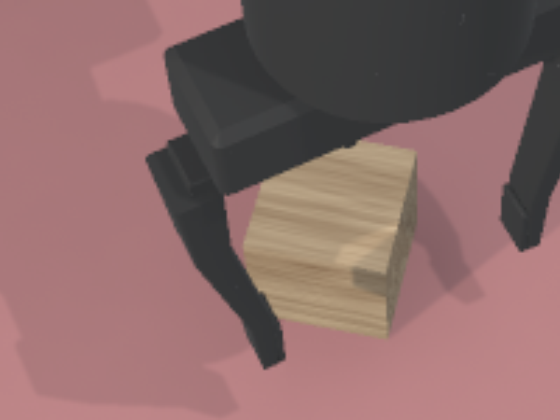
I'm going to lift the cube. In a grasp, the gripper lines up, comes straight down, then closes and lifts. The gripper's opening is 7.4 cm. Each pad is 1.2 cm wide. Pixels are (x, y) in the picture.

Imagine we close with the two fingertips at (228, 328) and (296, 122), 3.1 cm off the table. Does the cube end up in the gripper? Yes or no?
Yes
